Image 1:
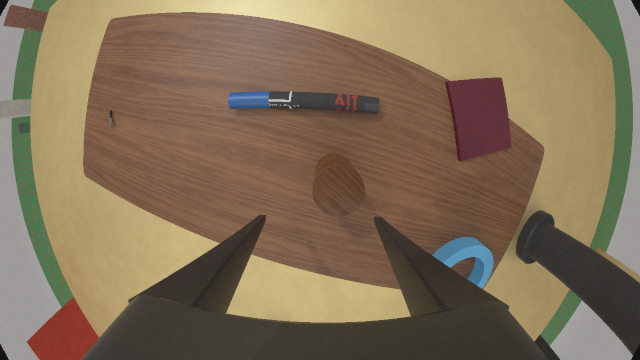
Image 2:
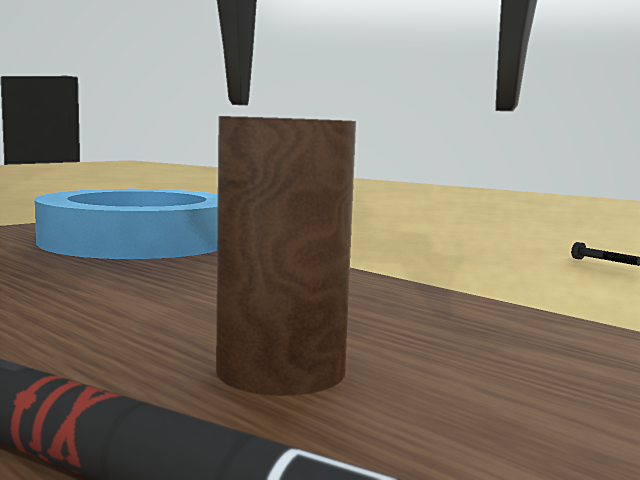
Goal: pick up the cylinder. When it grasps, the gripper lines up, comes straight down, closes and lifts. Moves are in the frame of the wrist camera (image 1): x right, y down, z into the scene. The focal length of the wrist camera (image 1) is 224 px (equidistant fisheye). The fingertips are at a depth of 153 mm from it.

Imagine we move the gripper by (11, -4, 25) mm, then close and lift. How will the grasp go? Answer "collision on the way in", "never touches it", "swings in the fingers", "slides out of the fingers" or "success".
slides out of the fingers

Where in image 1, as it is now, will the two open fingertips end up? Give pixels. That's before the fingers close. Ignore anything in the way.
(287, 207) and (380, 208)
